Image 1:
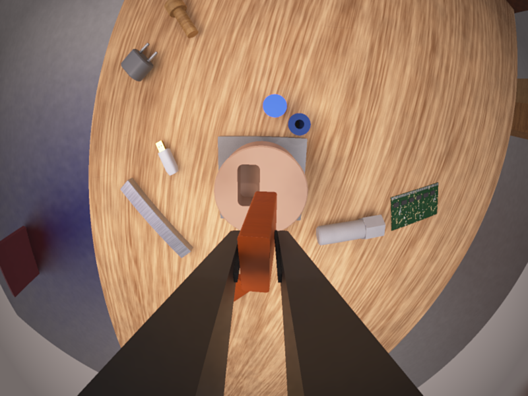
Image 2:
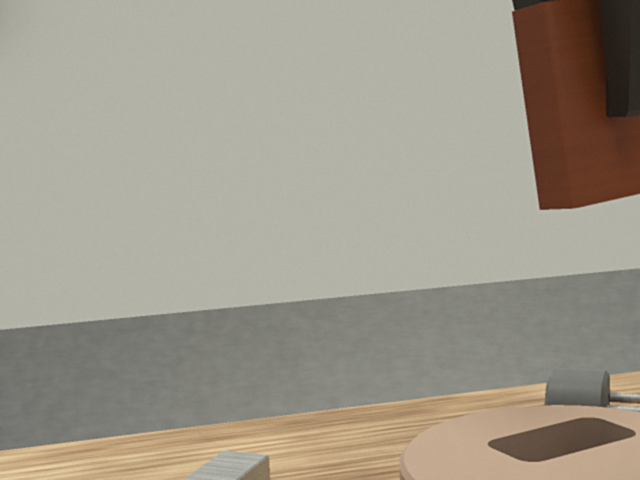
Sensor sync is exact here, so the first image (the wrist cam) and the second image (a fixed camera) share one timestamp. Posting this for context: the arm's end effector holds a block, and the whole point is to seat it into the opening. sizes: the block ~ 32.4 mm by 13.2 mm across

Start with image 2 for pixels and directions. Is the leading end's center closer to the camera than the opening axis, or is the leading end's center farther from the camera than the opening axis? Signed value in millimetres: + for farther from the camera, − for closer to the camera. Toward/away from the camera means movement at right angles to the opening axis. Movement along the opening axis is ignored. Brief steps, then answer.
Image 2: leading end at (604, 198), opening at (562, 438)
Image 1: leading end at (265, 215), opening at (248, 186)
Let g be the gap along the axis, d the offset away from image 2's camera, and s the offset to the right in image 2
s ≈ 10.6 mm
In image 2 it looks 57.9 mm out along the axis: 0.94 g + 0.33 d - 0.01 s = 57.9
In image 1 it looks 14.5 mm across the axis (right is positive): -0.86 d + 0.51 s = 14.5
Solving: g = 65.4 mm, d = -10.6 mm
So: -10.6
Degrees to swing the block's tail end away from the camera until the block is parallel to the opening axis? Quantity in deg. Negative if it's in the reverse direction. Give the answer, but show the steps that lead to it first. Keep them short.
If it were straight, the block would be seen about 83° from end-on
It's seen about 85° from end-on
Its tail end leans 85 - 83 = 2° farther from the camera, so its leading end points closer to the camera
So: -2
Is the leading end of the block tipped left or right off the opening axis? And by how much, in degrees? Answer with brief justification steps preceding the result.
Leading end at (604, 198)
30 mm back along its center line: (588, 75)
If it were straight, that would be at (604, 73)
The difference has a component of 16.5 px left
At about 4.29 px/mm, that's 16.5 / 4.29 = 3.8 mm
Its tail end leans asin(3.8 / 30) = 7° that way, so its leading end points right
So: 7° right
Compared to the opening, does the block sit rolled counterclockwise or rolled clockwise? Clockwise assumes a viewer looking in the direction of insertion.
Counterclockwise
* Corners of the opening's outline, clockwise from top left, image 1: (237, 164), (260, 164), (259, 206), (237, 206)
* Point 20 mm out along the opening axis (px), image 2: (561, 365)
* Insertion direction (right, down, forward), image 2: [0.04, 0.99, 0.16]
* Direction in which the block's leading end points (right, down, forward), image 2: [0.16, 0.98, 0.10]
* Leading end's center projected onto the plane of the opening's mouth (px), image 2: (604, 453)
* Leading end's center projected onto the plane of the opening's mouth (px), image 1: (265, 185)
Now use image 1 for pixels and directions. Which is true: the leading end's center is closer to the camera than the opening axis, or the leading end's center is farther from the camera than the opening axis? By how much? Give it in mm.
1.9 mm closer
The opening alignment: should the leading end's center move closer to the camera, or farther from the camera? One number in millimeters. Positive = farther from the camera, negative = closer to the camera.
1.9
